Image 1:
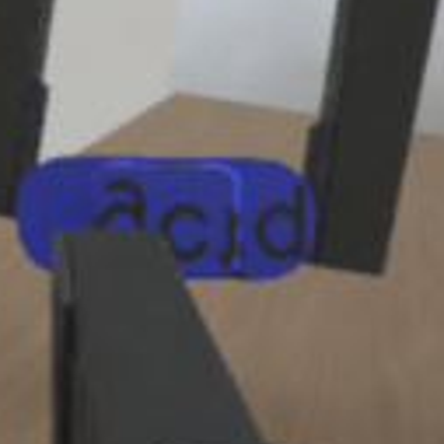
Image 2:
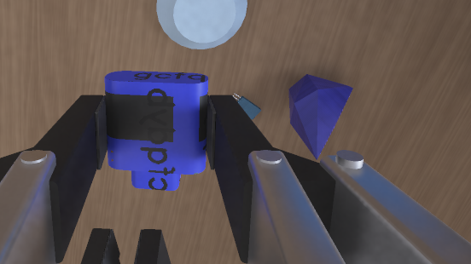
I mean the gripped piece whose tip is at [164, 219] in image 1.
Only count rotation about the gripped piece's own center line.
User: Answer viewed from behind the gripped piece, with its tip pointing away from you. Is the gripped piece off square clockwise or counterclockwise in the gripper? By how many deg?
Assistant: clockwise, 8 degrees
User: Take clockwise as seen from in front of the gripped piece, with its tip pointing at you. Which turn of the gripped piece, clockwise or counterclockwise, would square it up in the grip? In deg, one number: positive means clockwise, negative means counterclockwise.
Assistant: 8
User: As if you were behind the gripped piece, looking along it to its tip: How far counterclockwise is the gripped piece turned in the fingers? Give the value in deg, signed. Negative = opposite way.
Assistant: -8
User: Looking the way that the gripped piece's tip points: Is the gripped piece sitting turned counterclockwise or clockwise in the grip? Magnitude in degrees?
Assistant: clockwise, 8 degrees
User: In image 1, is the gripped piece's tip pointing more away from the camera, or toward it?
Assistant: toward
